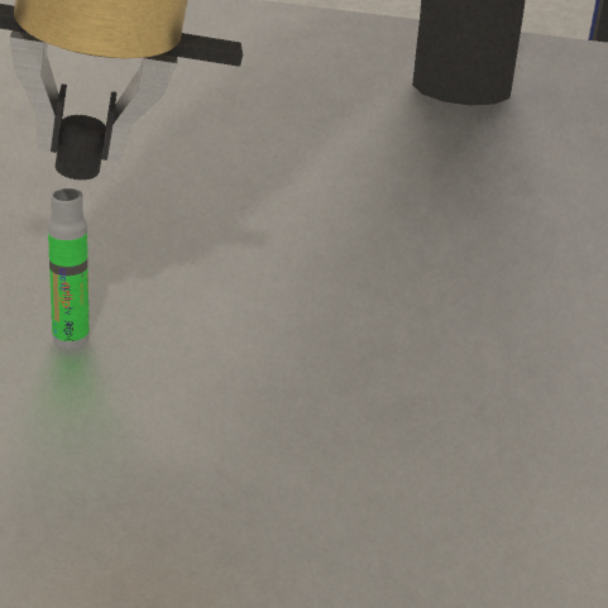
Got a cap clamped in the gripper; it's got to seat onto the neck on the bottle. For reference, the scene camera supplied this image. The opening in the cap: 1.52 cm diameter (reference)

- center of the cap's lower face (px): (77, 168)
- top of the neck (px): (66, 194)
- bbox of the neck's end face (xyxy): [50, 187, 82, 202]
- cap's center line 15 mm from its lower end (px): (81, 137)
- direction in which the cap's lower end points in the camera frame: [-0.18, 0.87, 0.46]
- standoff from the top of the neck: 12.1 mm
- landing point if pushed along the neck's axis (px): (78, 194)
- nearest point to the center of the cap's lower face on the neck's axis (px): (65, 169)
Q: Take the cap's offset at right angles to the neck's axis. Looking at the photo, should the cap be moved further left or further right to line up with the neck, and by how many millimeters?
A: Further left, 4.9 mm
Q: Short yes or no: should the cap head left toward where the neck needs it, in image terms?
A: Yes
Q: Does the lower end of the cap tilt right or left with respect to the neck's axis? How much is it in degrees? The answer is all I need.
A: 8.4° left
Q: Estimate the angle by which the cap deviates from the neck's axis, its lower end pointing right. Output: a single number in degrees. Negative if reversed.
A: -8.4
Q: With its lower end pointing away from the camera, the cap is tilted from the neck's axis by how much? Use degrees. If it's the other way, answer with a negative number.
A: 4.5
